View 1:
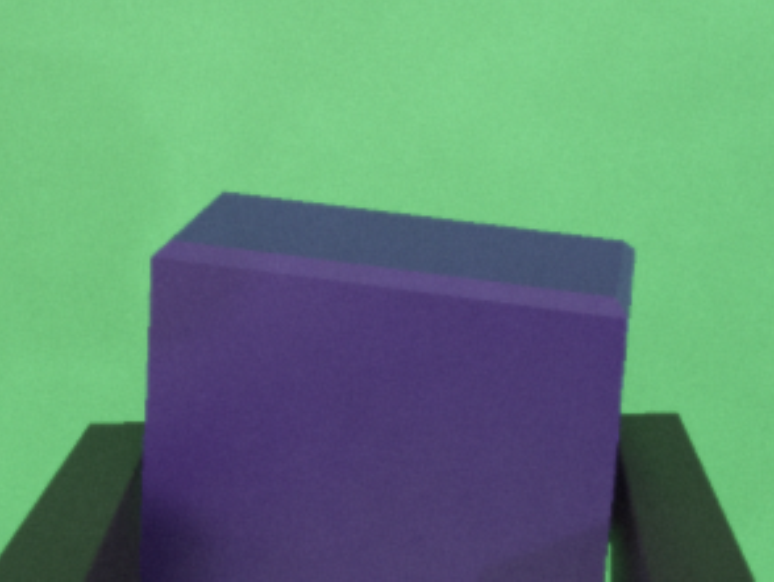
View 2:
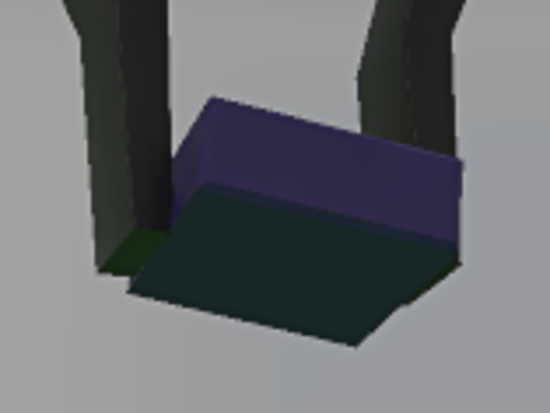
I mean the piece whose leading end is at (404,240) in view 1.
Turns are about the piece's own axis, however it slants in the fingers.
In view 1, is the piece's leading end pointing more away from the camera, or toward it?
toward
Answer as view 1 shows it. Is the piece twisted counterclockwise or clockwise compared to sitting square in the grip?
clockwise
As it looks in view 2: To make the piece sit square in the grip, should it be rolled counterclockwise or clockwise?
counterclockwise
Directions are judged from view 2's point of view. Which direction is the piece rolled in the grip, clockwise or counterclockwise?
clockwise
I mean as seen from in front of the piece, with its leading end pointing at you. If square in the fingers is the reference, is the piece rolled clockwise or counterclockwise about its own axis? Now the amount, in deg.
clockwise, 10 degrees
